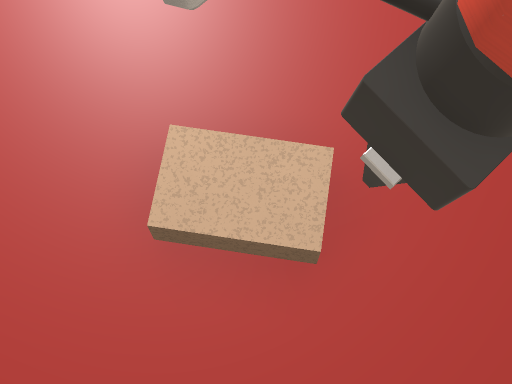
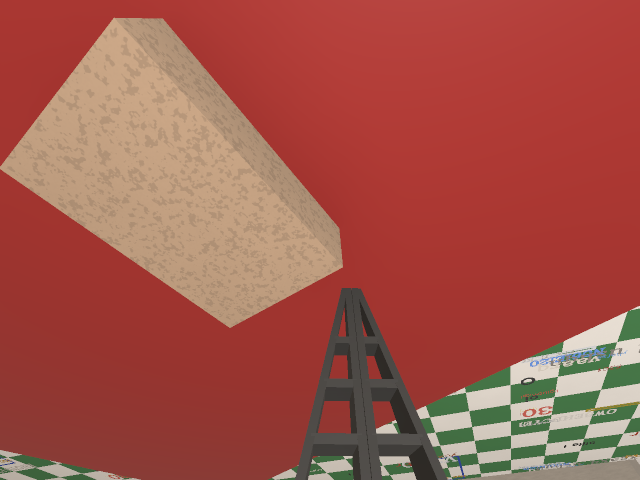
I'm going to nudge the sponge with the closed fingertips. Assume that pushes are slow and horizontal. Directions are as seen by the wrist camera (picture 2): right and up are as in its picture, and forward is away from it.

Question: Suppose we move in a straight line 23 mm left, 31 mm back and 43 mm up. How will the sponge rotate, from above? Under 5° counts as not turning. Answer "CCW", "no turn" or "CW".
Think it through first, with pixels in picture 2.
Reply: The push goes from (350, 291) to (299, 194).
In picture 2, it goes mostly up.
The center of mass is at (203, 204).
The push's line passes right of the center of mass.
Pushing up, right of the center of mass, turns it counterclockwise.
Answer: CCW
